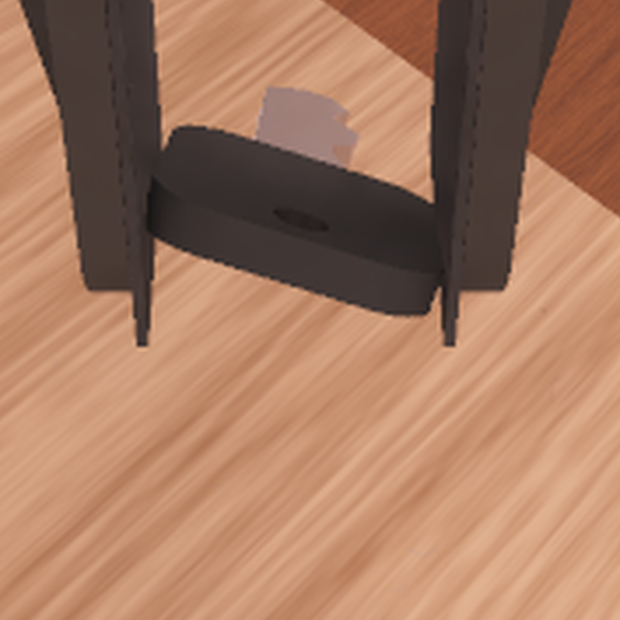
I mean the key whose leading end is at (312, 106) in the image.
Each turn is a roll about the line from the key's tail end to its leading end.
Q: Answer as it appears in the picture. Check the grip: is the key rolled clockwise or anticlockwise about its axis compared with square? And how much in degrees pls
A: 18° clockwise
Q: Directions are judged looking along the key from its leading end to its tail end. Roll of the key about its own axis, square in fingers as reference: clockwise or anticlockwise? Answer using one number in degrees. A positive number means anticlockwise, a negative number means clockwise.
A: 18
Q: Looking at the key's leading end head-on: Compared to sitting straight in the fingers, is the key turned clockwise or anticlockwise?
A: anticlockwise
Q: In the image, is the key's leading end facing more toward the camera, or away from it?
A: away
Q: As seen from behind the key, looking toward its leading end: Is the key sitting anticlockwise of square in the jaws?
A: no
